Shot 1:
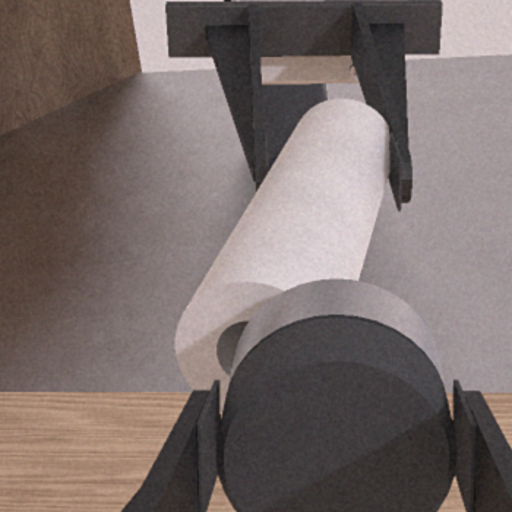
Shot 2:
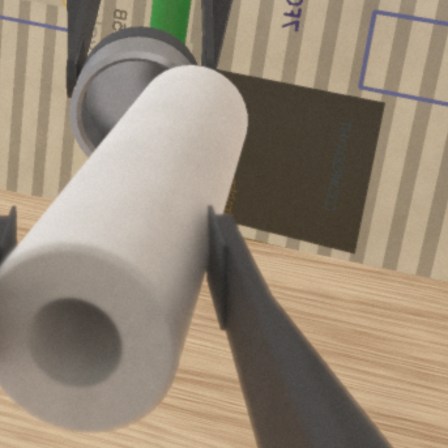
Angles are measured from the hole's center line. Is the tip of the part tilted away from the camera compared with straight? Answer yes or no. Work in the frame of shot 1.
yes
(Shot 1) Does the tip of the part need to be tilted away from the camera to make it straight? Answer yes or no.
no
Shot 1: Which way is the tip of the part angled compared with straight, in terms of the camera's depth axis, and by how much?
Away from the camera, 4.9°
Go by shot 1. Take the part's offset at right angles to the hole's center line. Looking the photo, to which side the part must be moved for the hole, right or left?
Right
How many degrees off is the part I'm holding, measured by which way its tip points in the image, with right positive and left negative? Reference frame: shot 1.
-7.9°
